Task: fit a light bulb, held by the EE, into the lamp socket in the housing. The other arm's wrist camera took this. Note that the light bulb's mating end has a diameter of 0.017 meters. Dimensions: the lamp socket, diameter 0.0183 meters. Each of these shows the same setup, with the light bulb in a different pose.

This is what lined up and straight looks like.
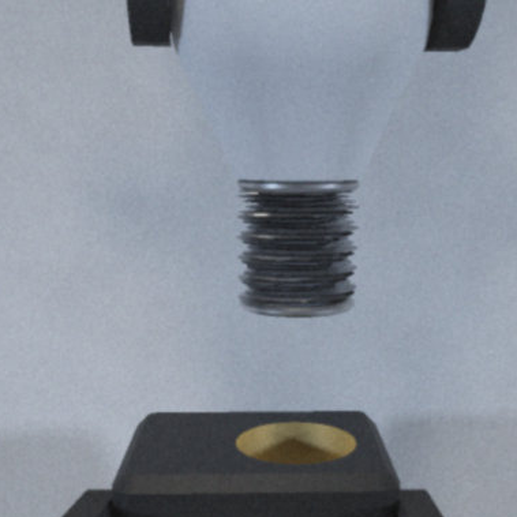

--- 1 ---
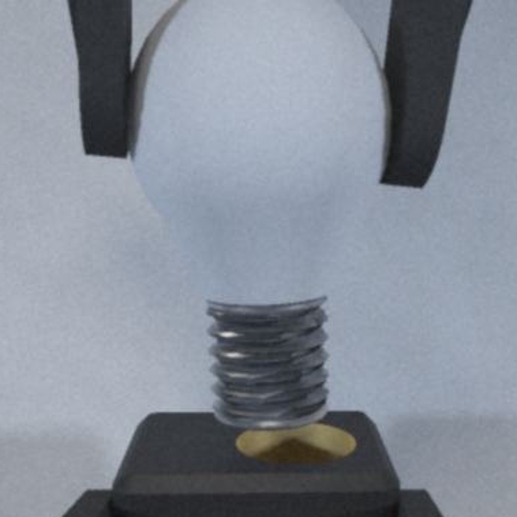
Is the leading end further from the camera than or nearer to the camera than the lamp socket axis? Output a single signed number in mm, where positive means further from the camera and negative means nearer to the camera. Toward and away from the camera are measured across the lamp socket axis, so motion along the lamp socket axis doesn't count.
-5
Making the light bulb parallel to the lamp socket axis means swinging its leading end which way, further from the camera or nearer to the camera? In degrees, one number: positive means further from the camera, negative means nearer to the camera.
0
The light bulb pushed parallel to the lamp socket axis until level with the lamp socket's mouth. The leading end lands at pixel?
(271, 454)
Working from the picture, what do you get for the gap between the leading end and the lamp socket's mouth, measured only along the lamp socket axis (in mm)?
6 mm

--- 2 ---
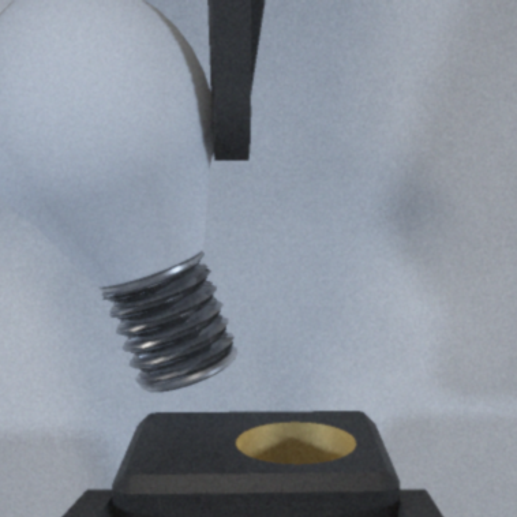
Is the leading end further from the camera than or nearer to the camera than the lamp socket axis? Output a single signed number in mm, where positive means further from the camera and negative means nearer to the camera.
9
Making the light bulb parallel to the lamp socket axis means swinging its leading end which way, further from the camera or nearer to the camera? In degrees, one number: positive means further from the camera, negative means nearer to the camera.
-3
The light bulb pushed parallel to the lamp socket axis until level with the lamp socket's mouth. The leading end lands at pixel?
(192, 424)
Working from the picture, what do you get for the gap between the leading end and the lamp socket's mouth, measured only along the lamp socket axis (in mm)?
9 mm
